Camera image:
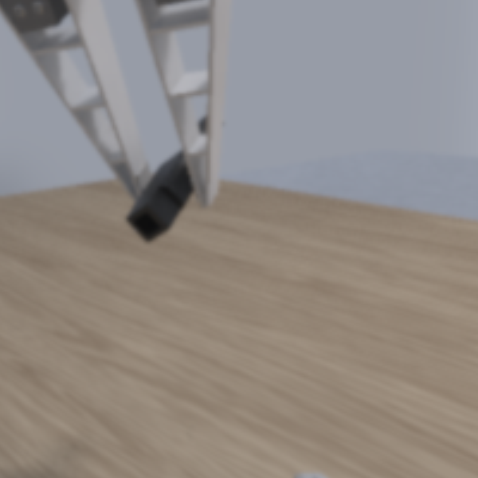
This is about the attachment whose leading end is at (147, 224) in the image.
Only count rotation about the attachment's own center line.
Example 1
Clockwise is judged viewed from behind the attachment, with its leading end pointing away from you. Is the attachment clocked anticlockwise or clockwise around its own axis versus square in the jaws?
clockwise
